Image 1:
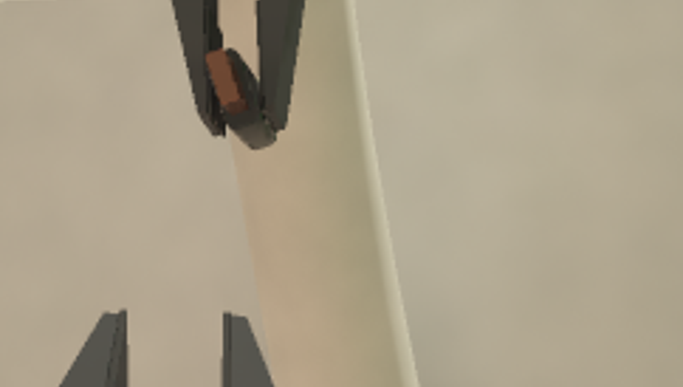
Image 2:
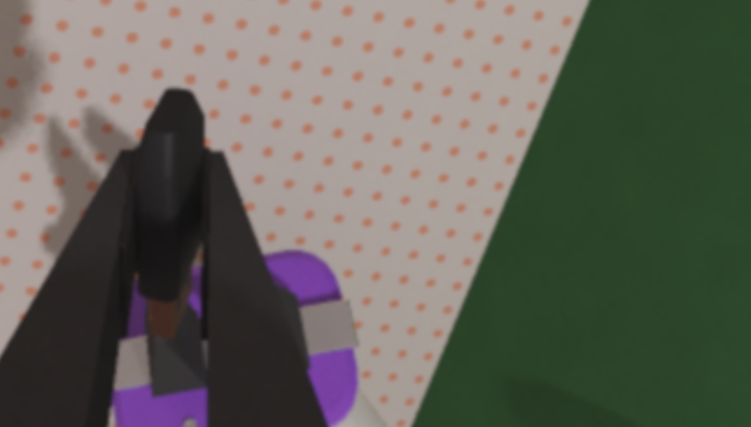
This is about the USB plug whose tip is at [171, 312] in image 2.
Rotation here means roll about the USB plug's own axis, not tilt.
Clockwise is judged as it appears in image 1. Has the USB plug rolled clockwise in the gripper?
no

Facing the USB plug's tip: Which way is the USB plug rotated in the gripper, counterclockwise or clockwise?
counterclockwise

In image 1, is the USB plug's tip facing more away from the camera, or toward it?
toward

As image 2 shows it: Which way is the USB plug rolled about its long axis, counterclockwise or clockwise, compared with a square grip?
clockwise

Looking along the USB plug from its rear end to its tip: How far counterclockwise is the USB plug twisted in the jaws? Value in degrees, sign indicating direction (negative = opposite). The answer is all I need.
-15
